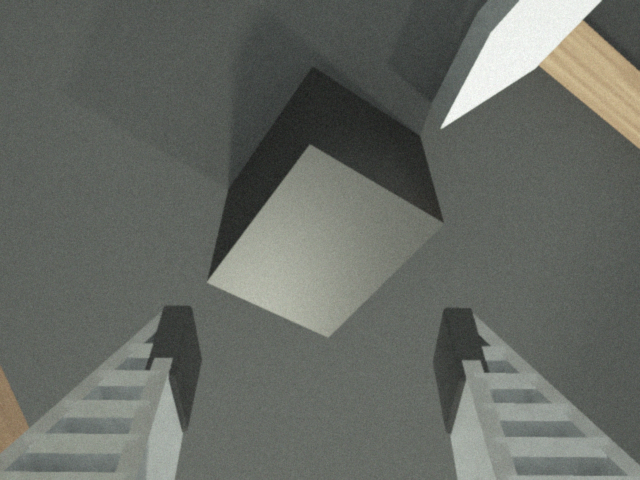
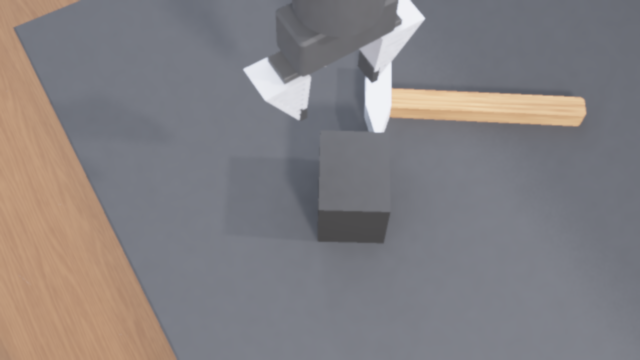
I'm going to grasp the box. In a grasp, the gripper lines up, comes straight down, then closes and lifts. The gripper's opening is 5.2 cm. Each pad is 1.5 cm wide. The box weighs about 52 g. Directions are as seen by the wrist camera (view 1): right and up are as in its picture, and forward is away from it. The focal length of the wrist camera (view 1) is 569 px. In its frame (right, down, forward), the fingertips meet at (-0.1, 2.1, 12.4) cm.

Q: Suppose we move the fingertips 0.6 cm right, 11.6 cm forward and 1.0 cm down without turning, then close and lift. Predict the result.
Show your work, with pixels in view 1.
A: Open fingertips: (272, 311) and (395, 312)
Their height above the table: 4.0 cm
Way in: clear.
The fingers overlap it by 1.9 cm from their tips.
They only catch its edge, so the first finger pushes it aside.
Answer: A finger catches its edge, and pushes it aside.

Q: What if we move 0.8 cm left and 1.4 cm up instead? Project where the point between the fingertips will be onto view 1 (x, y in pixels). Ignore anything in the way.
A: (281, 270)

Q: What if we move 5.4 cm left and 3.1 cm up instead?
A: (70, 190)

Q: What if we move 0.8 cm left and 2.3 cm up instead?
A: (278, 227)

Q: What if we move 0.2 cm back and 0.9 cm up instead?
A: (317, 295)
